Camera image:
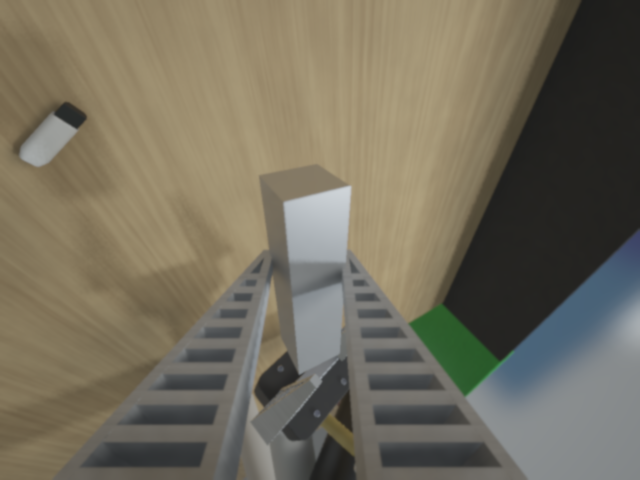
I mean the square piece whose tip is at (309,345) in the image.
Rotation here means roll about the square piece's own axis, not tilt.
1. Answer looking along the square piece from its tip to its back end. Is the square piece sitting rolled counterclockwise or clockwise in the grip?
Clockwise
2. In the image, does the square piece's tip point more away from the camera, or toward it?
Away
